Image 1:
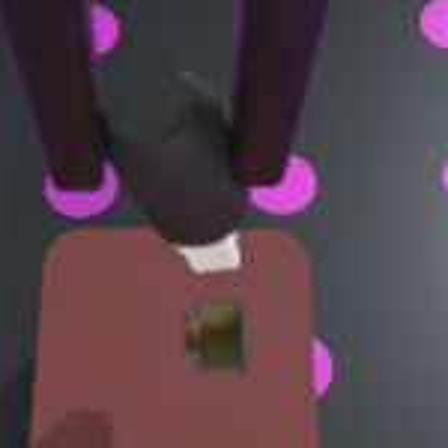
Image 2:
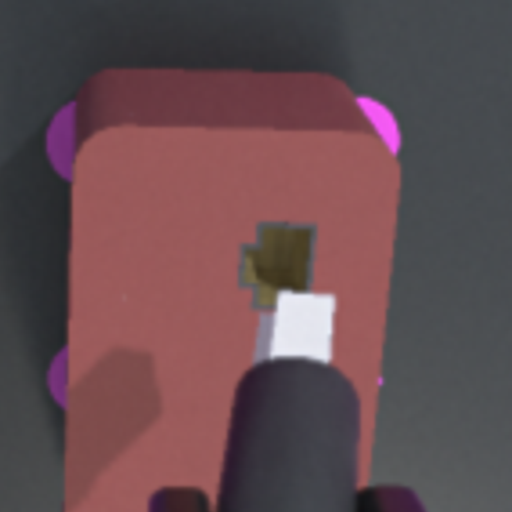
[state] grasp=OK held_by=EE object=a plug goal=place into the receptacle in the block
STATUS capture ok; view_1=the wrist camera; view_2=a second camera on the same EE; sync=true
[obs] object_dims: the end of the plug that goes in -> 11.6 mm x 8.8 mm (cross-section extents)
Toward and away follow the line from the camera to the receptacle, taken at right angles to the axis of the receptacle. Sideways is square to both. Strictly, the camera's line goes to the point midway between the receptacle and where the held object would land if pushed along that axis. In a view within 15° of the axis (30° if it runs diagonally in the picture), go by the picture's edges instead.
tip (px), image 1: (215, 233)
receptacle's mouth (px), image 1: (221, 334)
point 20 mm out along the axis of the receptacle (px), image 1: (224, 280)
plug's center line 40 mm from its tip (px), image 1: (160, 125)
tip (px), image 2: (304, 332)
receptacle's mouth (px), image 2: (284, 267)
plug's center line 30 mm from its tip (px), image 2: (287, 489)
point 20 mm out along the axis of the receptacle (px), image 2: (303, 322)
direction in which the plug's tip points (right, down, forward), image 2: [0.20, -0.49, 0.85]
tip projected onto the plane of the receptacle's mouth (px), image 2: (274, 248)
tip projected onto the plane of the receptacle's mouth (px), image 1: (211, 319)

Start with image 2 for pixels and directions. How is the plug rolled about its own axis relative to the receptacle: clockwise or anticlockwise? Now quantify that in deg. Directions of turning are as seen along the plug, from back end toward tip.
anticlockwise, 2.1°

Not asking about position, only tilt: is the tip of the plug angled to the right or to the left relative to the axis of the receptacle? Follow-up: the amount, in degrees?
right, 14.0°

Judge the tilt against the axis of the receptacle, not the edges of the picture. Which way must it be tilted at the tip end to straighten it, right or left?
left

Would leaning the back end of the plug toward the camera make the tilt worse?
No

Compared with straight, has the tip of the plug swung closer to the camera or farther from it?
closer

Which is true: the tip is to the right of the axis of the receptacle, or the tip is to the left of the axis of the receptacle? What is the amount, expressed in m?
left, 0.0004 m

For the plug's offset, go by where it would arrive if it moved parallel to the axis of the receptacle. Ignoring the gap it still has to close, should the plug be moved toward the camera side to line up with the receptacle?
No
